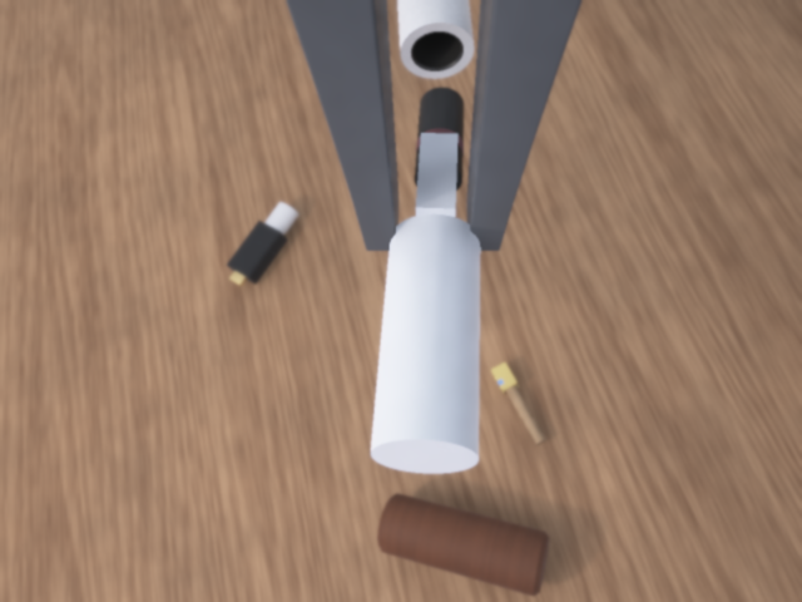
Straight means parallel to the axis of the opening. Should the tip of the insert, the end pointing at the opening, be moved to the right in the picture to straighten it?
No

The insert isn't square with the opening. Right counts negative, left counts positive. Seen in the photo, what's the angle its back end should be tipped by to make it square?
-5°

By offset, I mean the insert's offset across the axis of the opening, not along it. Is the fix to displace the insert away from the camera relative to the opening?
Yes

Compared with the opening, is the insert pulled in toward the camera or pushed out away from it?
Pulled in

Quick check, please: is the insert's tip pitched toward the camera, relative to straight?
No

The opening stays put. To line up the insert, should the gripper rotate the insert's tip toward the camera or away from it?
Rotate the tip 7° toward the camera.

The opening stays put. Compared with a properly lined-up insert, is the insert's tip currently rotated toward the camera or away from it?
The tip is rotated 7° away from the camera.
